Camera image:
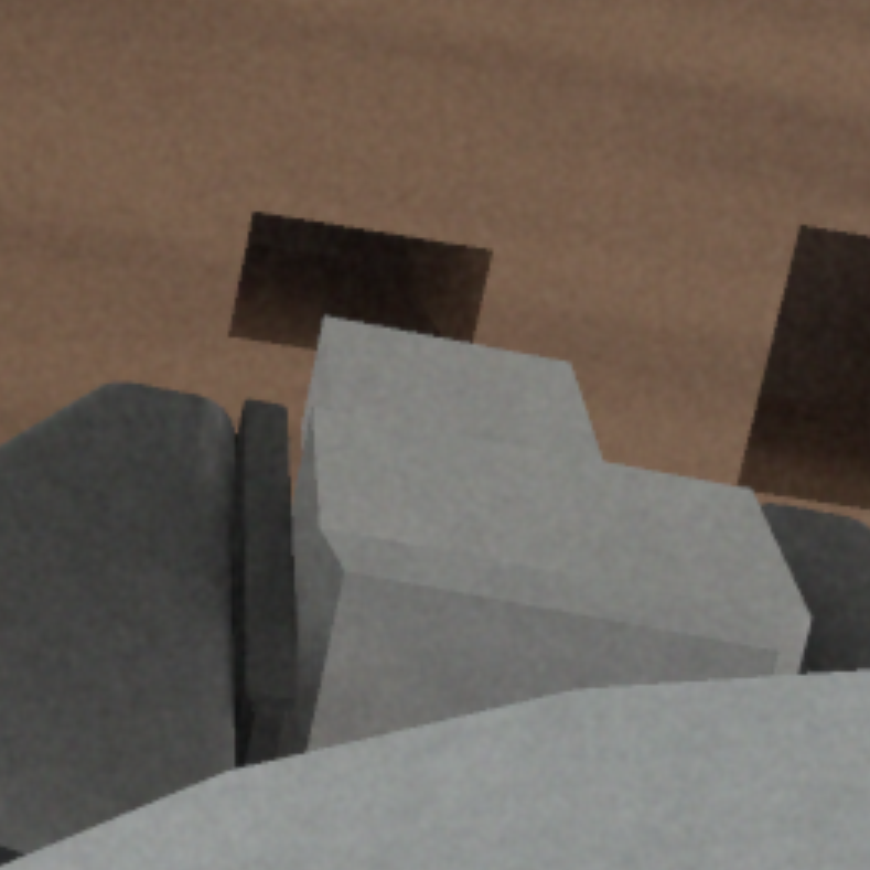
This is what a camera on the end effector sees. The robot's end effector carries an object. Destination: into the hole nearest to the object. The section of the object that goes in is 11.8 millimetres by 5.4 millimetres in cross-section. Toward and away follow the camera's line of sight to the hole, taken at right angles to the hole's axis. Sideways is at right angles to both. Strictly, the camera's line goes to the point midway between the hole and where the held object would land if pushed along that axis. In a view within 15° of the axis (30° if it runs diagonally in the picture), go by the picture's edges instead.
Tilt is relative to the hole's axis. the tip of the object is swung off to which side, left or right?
right
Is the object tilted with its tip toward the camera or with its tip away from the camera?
It's tilted 5° with its tip away from the camera.
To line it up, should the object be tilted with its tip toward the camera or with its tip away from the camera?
Tilt it 5° with its tip toward the camera.
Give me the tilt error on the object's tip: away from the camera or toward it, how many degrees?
Away from the camera, 5°
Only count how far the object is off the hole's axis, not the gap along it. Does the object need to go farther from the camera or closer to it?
Farther from the camera, by 2.5 mm.
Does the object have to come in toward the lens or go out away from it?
out
